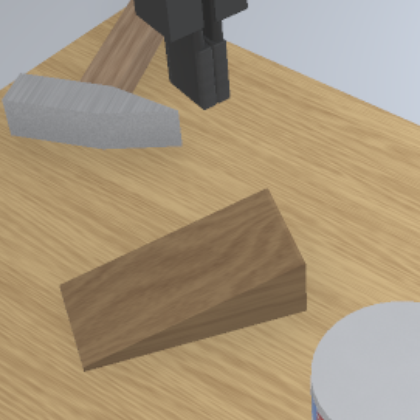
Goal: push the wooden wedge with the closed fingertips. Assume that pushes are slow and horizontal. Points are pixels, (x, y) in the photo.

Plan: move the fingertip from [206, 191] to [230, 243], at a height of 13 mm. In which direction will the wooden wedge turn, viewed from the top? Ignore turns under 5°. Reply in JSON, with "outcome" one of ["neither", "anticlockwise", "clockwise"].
{"outcome": "clockwise"}

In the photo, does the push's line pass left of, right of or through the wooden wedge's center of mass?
Right of it

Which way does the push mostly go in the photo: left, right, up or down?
down
